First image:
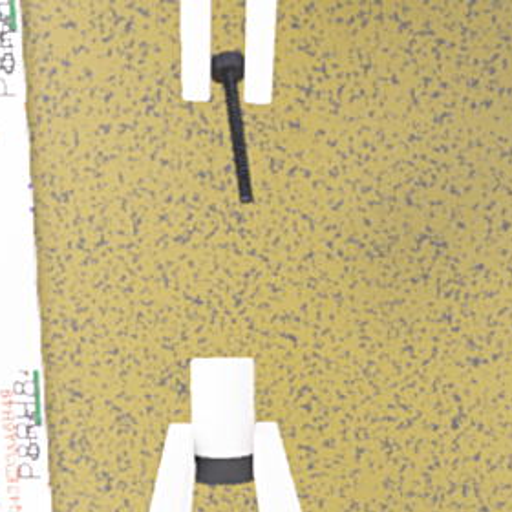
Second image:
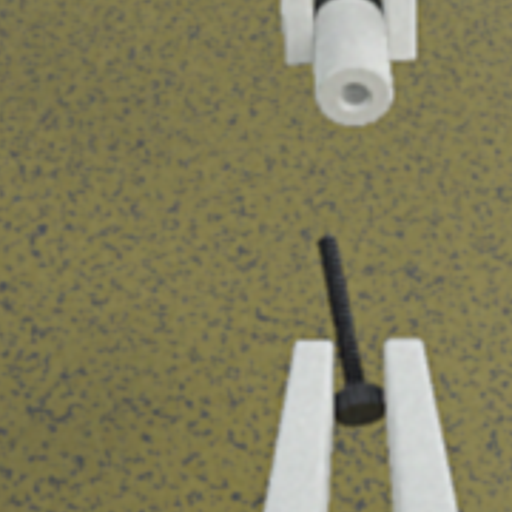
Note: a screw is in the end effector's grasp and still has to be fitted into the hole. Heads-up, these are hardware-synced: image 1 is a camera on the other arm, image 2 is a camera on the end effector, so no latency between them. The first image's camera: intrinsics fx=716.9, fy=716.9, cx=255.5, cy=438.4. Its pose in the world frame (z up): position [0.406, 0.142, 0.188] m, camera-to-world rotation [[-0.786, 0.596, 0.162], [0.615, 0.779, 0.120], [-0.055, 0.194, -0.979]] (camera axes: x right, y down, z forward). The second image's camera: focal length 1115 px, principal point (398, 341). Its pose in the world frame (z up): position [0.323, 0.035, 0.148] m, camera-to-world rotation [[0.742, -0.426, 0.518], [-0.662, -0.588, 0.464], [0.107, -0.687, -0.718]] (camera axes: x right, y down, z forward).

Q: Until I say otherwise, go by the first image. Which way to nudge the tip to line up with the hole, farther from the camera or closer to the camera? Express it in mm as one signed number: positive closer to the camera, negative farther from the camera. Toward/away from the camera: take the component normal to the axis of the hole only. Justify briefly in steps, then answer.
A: The first image: tip at (247, 201), hole at (222, 359)
The second image: tip at (327, 240), hole at (354, 97)
Let g be the gap along the axis, d the offset away from the first image's camera, and s the offset to the right in the first image
s ≈ 5.3 mm
In the first image it looks 30.0 mm out along the axis: 1.0 g + 0.02 d = 30.0
In the second image it looks 19.2 mm out along the axis: 0.62 g + 0.79 d - 0.05 s = 19.2
Solving: g = 30.0 mm, d = 1.1 mm
Answer: +1.1

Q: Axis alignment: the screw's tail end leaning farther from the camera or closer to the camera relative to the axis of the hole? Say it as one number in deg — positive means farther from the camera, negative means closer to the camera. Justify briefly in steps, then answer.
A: If it were straight, the screw would be seen about 101° from end-on
It's seen about 110° from end-on
Its tail end leans 110 - 101 = 9° farther from the camera, so its tip points closer to the camera
Answer: +9

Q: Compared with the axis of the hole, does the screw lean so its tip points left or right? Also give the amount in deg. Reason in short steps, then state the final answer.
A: Tip at (247, 201)
20 mm back along its center line: (232, 99)
If it were straight, that would be at (245, 91)
The difference has a component of 12.8 px left
At about 5.25 px/mm, that's 12.8 / 5.25 = 2.4 mm
Its tail end leans asin(2.4 / 20) = 7° that way, so its tip points right
Answer: right, 7°
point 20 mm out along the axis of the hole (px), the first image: (220, 254)
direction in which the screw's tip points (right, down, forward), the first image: [0.14, 0.99, -0.03]
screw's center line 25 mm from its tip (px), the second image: (357, 396)
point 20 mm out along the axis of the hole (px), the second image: (361, 183)
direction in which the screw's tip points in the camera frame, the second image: [-0.19, -0.85, 0.49]
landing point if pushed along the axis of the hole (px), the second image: (320, 104)
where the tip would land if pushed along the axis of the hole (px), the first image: (249, 358)
